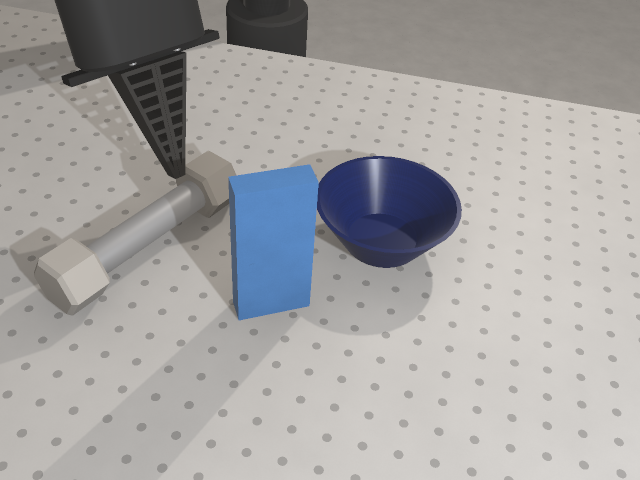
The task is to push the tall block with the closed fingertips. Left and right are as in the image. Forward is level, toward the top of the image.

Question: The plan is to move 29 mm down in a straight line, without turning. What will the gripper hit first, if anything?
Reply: The dumbbell
